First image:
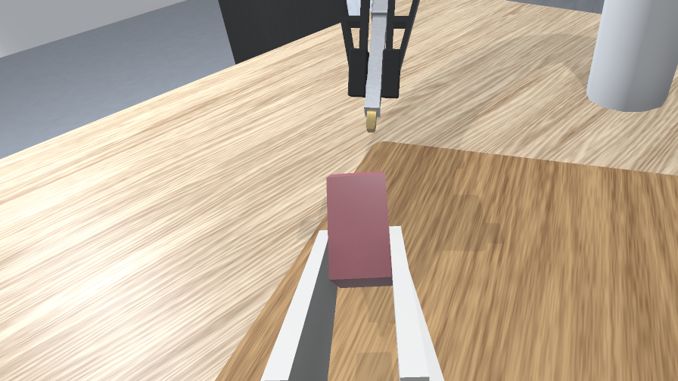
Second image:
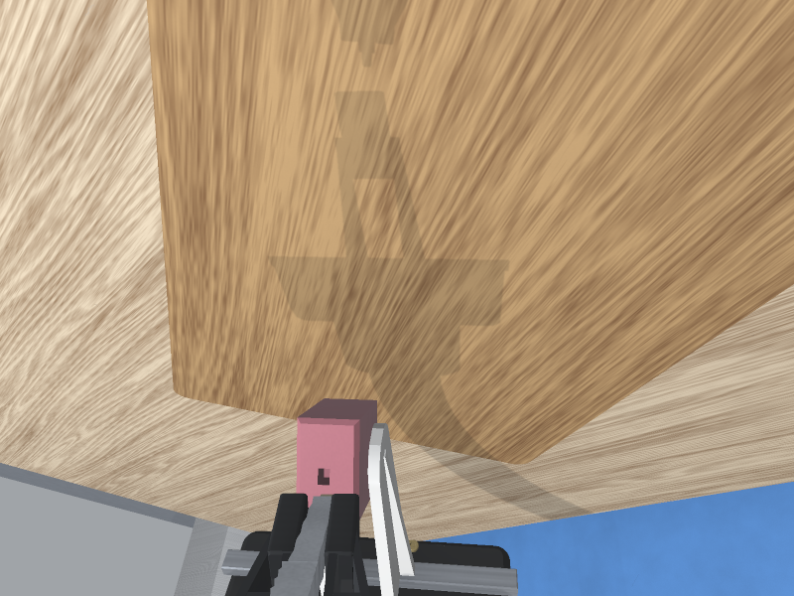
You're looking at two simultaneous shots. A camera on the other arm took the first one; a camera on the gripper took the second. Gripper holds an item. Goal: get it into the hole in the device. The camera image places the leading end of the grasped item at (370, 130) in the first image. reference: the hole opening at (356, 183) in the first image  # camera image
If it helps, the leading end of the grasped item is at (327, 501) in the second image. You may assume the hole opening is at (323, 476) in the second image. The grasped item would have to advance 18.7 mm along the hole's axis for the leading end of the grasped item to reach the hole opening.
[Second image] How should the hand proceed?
Tilt the item's rear end 8 degrees to the left, pivoting on its leading end. Move the item 5.8 mm to the left. Then slide it straight in.
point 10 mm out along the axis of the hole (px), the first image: (354, 155)
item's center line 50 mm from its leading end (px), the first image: (381, 7)
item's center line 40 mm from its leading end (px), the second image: (303, 580)
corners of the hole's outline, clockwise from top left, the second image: (317, 468), (329, 468), (329, 485), (317, 484)
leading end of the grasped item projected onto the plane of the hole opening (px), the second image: (343, 477)
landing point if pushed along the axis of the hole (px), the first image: (373, 182)
